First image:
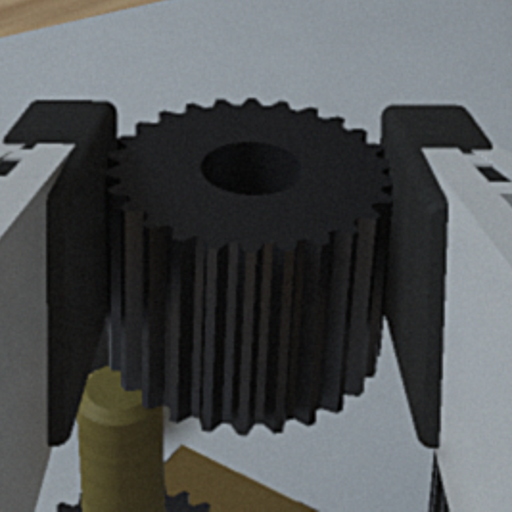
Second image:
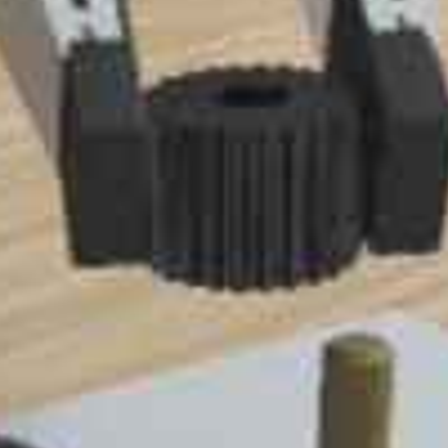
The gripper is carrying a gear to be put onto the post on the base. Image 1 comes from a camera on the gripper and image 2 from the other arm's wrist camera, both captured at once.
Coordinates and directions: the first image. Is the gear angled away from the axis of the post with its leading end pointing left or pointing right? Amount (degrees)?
2° left
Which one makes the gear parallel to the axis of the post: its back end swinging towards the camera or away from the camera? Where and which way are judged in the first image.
towards
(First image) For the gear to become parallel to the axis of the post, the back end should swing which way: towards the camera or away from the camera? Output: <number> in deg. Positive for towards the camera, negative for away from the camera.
2
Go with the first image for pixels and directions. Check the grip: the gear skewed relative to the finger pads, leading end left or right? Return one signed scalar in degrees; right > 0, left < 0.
-1
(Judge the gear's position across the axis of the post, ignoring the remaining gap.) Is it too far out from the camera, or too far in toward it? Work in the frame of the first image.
Too far in toward the camera, 5.6 mm.
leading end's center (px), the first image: [243, 339]
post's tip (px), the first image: [119, 386]
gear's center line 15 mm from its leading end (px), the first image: [249, 213]
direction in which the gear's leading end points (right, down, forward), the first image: [-0.05, 0.91, 0.41]
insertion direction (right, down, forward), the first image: [-0.03, 0.90, 0.44]
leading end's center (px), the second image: [249, 253]
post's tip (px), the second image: [358, 342]
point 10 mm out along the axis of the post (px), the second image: [362, 266]
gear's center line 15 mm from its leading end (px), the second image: [250, 137]
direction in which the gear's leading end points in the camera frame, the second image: [0.05, 0.88, 0.47]
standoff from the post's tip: 10.6 mm
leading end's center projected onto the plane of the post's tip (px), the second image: [247, 332]
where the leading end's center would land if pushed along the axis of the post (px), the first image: [242, 419]
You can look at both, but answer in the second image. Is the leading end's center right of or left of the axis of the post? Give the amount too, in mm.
13.9 mm left
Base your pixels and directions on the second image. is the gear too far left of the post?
yes
